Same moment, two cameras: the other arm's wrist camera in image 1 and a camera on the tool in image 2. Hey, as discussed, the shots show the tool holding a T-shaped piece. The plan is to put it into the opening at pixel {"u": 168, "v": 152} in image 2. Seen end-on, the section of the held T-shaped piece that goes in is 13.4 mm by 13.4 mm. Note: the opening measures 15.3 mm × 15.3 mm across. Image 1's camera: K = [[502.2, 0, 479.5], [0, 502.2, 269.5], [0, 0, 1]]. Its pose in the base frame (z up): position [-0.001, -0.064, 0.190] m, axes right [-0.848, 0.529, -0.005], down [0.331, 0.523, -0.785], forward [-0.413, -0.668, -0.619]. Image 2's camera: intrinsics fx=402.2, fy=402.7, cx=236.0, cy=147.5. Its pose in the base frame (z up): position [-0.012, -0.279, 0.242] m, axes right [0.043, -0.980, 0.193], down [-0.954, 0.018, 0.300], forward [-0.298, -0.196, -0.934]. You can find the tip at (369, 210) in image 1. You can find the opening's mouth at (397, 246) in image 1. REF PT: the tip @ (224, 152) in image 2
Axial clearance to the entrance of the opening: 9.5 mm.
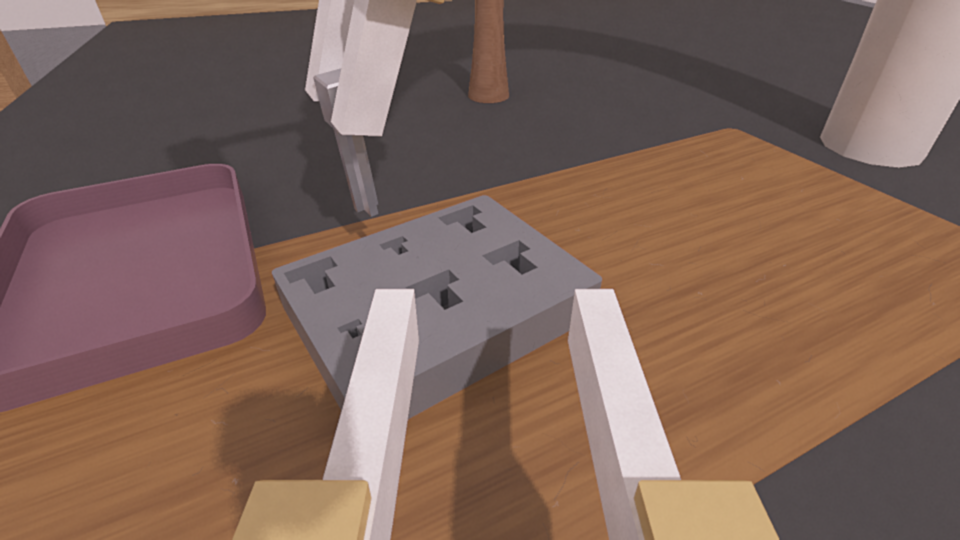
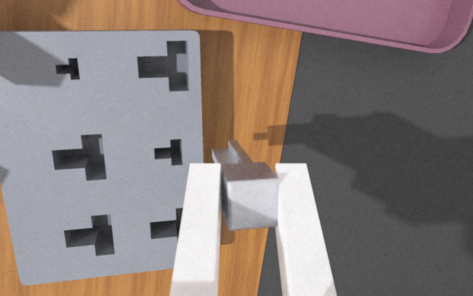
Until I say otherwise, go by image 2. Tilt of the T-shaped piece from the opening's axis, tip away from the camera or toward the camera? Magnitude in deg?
away, 4.4°

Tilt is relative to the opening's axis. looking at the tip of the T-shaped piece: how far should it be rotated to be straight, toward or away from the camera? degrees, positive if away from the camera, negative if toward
-4.4°

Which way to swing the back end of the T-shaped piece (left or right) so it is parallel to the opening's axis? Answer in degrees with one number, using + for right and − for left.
0.4

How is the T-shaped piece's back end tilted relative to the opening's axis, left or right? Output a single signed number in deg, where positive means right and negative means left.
-0.4
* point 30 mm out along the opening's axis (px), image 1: (391, 200)
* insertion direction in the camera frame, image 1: [0.01, 0.79, 0.62]
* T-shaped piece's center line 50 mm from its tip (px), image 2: (240, 180)
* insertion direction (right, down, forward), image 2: [-0.19, -0.30, 0.93]
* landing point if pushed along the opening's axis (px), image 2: (221, 147)
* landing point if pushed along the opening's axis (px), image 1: (372, 223)

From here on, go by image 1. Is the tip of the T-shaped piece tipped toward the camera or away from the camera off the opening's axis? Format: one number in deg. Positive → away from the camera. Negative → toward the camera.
2.9

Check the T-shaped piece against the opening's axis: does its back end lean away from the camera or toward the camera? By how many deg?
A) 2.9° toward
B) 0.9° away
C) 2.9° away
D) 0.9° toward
A
